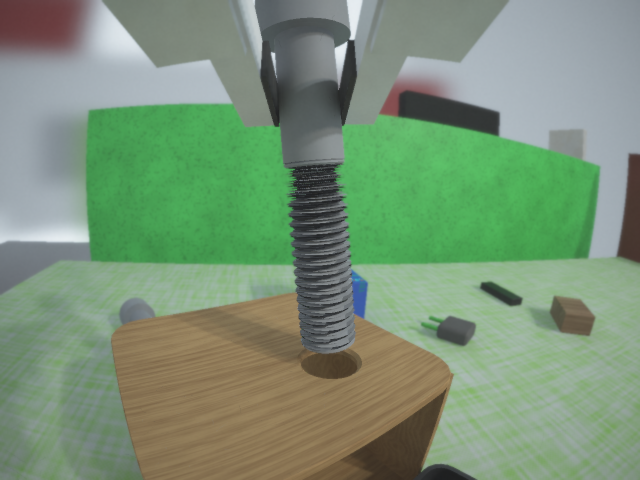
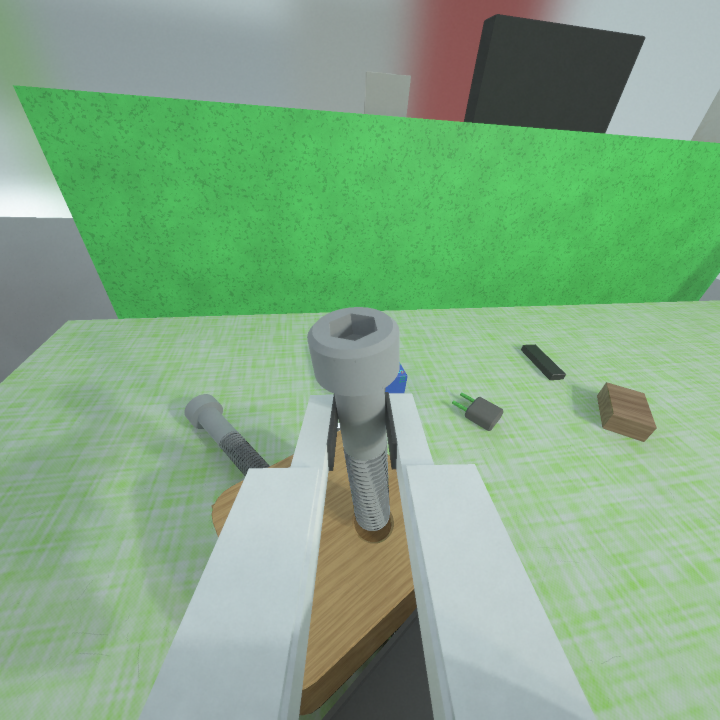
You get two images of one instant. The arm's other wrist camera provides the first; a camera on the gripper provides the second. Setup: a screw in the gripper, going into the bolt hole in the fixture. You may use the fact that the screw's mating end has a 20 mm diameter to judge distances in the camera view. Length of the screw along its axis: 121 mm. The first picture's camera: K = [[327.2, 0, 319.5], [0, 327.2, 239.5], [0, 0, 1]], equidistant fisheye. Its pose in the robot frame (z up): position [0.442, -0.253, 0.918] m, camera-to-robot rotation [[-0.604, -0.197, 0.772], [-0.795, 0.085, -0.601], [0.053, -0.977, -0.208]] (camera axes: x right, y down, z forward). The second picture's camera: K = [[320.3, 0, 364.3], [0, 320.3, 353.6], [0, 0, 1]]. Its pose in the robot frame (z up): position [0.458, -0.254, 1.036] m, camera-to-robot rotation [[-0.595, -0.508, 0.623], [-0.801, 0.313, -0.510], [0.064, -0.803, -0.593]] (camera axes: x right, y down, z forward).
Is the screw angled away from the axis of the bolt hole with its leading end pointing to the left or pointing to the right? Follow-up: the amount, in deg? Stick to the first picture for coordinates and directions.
8° right
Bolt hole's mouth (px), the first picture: (329, 360)
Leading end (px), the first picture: (328, 340)
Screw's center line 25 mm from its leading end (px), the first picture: (323, 275)
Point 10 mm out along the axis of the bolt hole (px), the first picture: (331, 337)
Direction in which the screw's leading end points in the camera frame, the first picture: [0.08, 0.98, 0.20]
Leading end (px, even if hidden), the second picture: (372, 513)
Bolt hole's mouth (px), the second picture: (373, 521)
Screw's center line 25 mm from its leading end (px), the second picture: (369, 488)
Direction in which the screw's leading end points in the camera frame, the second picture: [0.07, 0.81, 0.59]
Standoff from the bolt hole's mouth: 8.4 mm
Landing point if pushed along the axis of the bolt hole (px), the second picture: (371, 521)
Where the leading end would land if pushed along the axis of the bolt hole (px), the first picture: (327, 360)
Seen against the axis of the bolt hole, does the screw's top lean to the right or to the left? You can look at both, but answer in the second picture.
Left
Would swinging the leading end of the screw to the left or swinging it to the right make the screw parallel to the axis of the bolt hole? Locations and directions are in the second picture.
Left
